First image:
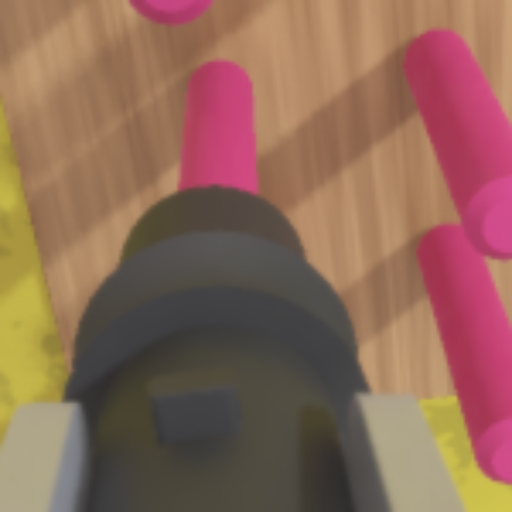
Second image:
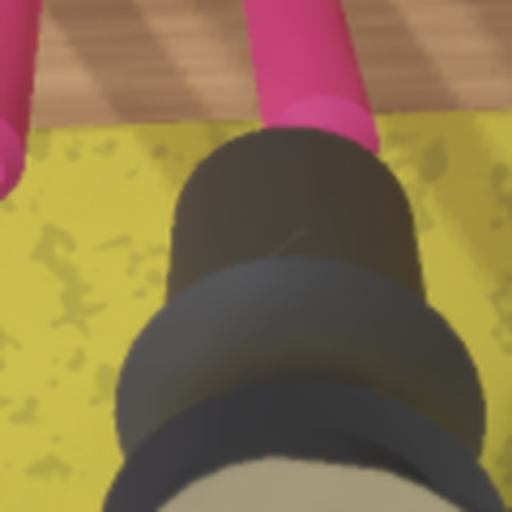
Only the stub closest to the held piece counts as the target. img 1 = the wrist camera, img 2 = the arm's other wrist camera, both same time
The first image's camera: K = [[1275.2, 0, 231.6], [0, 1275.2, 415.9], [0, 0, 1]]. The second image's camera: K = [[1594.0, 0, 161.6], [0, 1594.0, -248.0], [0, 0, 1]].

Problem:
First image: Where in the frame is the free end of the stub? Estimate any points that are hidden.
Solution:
(215, 264)
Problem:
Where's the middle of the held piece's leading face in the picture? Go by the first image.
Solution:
(213, 276)
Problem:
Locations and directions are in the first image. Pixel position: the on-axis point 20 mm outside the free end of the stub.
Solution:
(214, 342)
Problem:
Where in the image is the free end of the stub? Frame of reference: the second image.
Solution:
(325, 157)
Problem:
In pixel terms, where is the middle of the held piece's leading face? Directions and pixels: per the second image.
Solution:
(292, 232)
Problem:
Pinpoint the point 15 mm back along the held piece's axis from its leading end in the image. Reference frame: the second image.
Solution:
(296, 338)
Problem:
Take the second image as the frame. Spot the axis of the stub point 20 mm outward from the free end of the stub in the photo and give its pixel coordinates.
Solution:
(353, 287)
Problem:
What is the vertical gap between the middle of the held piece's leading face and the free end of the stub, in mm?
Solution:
13
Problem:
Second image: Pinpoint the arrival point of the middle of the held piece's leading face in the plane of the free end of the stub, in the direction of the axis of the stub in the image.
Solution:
(279, 154)
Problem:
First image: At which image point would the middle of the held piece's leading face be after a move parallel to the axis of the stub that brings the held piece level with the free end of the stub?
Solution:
(214, 231)
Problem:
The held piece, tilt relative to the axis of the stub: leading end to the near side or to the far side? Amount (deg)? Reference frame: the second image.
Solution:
3 degrees to the far side
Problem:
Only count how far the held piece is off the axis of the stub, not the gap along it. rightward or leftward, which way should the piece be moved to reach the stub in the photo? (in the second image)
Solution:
rightward
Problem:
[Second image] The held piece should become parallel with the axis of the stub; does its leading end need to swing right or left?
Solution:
Left
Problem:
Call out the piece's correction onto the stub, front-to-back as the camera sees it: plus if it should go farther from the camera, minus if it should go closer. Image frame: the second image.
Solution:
+1 mm
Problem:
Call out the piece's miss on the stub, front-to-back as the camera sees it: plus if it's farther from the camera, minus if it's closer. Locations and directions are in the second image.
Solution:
-1 mm
